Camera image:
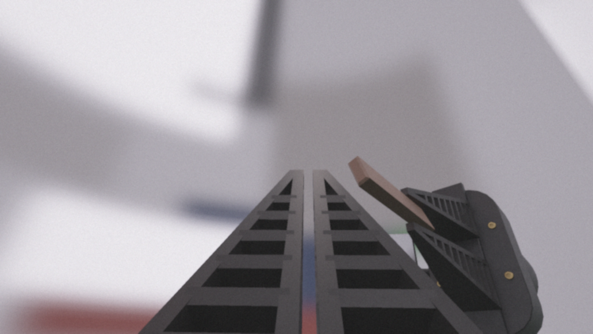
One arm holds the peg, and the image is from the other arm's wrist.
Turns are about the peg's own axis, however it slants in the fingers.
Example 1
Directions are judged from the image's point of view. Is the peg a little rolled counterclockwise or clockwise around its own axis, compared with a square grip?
counterclockwise
